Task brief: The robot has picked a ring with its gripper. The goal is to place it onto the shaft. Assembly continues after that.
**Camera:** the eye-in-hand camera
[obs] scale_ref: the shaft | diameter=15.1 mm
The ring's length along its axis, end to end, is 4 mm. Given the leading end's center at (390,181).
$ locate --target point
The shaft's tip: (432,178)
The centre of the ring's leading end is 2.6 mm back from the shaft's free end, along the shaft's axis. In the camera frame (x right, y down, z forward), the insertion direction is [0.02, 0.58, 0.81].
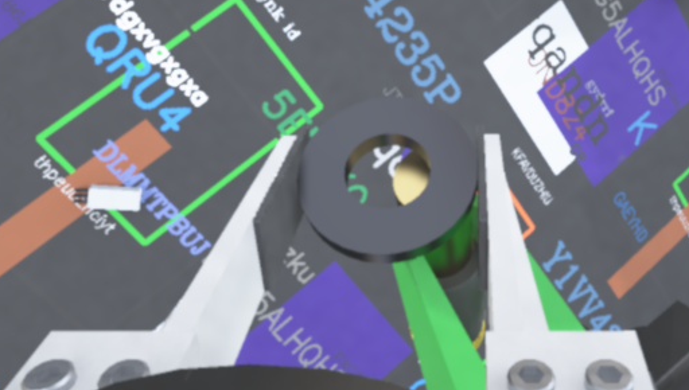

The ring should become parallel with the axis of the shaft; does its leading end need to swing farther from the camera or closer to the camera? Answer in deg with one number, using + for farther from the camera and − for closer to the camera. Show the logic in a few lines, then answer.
Leading end at (390,181)
10 mm back along its center line: (383,153)
If it were straight, that would be at (384,152)
The difference has a component of 0.3 px closer to the camera
At about 4.84 px/mm, that's 0.3 / 4.84 = 0.1 mm
Its back end leans asin(0.1 / 10) = 1° that way, so its leading end points farther from the camera
So: -1

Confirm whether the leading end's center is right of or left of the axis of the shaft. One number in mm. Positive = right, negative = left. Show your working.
Leading end at (390,181), shaft at (432,178)
Gap along the axis ≈ 2.6 mm
Pushed straight on, it lands at (391,188)
Its miss has a component of 42.2 px left
Scale that way ≈ 5.28 px/mm
Offset = 42.2 / 5.28 = 8.0 mm
So: -8.0

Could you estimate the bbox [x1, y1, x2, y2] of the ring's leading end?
[302, 109, 477, 264]

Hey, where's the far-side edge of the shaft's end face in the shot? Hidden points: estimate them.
(426,146)

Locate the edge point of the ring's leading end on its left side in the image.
(302,195)

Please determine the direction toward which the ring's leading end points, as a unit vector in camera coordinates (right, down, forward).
[0.03, 0.57, 0.82]

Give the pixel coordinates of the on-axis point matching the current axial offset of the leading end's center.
(432,172)

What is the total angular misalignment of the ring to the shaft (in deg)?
0°

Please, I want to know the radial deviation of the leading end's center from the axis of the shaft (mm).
8.0 mm
